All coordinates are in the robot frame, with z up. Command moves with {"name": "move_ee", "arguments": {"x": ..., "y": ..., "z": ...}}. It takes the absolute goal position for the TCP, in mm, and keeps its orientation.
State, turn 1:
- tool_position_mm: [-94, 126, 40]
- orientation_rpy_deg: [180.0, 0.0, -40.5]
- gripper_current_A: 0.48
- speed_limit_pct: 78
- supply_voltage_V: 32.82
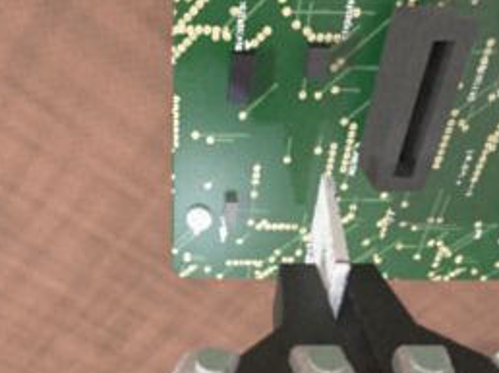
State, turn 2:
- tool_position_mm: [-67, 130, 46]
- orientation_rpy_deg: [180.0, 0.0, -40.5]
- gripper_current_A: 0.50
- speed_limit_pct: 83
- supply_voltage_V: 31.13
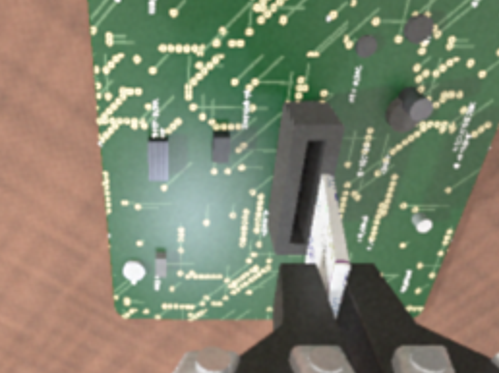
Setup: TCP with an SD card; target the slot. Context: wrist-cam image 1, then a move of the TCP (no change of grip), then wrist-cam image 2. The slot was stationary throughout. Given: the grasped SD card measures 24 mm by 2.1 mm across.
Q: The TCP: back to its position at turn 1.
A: {"name": "move_ee", "arguments": {"x": -94, "y": 126, "z": 40}}

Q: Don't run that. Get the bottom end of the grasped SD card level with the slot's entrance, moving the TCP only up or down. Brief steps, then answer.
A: Now at [-67, 130, 46]
Move by [0, 0, -7]
x: -67 + 0 = -67
y: 130 + 0 = 130
z: 46 - 7 = 39
Answer: {"name": "move_ee", "arguments": {"x": -67, "y": 130, "z": 39}}
